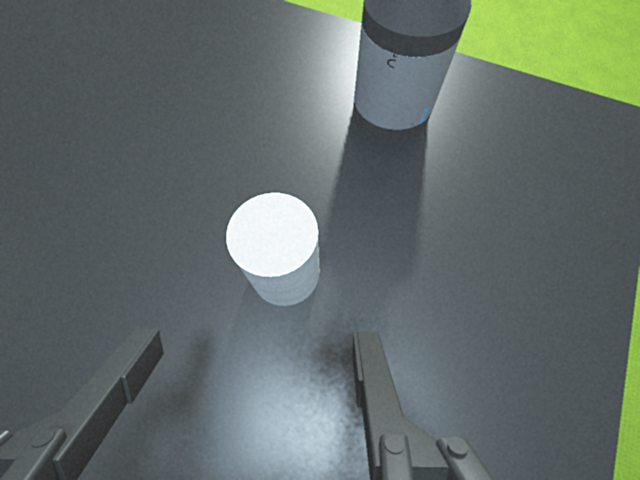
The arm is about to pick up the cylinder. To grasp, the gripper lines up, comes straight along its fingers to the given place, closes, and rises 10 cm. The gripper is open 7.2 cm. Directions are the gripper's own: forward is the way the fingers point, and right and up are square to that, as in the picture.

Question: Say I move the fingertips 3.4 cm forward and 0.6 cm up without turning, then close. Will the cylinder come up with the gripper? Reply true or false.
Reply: false

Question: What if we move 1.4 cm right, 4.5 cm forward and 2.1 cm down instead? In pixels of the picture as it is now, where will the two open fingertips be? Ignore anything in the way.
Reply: (232, 319) and (371, 320)

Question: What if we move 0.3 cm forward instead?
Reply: (165, 335) and (352, 337)

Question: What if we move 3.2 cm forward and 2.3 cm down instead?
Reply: (198, 338) and (346, 340)

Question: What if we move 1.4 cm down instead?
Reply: (167, 370) and (351, 372)

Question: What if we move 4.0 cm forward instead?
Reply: (197, 288) and (347, 290)

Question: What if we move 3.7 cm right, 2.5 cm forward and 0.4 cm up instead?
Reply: (269, 298) and (435, 300)

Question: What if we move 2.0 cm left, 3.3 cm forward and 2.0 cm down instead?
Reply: (158, 330) and (306, 332)
